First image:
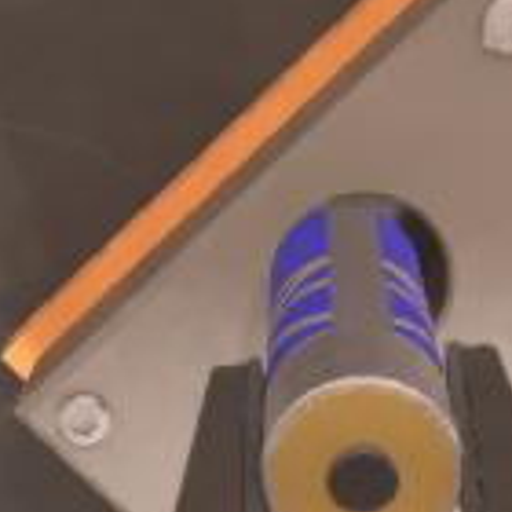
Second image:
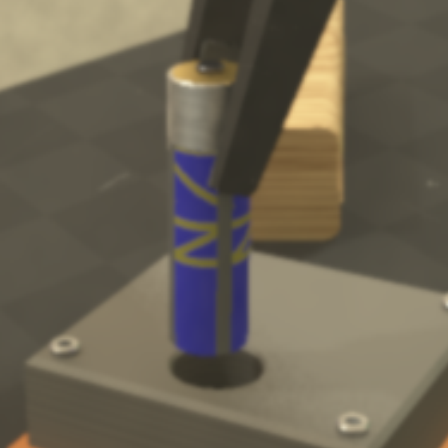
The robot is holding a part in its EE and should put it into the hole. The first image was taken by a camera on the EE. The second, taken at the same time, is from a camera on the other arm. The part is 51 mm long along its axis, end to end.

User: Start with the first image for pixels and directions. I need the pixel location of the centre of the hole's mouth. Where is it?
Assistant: (364, 282)

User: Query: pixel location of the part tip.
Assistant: (344, 277)

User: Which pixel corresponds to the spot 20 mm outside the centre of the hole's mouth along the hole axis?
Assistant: (368, 343)

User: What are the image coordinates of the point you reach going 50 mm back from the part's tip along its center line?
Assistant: (362, 475)

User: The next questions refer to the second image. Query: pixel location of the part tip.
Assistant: (208, 339)

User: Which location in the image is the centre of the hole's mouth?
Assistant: (217, 364)

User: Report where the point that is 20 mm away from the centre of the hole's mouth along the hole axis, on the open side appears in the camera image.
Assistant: (218, 265)

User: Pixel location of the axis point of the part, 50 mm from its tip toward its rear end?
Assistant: (210, 71)

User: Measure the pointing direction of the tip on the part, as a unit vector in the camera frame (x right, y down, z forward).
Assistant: [0.01, 0.94, 0.35]

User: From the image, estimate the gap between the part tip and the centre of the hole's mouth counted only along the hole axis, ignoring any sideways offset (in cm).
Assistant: 0.7 cm

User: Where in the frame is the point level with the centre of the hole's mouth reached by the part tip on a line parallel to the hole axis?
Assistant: (208, 371)

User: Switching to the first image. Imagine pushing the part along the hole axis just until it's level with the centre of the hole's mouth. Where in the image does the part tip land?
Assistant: (343, 259)

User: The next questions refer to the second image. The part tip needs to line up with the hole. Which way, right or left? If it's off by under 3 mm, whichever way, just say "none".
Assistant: none

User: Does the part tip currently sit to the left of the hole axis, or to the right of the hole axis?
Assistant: left

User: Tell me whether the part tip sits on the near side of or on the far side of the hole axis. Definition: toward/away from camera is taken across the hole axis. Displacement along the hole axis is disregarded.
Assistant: near side

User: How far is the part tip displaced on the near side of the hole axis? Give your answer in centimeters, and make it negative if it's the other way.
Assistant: 0.3
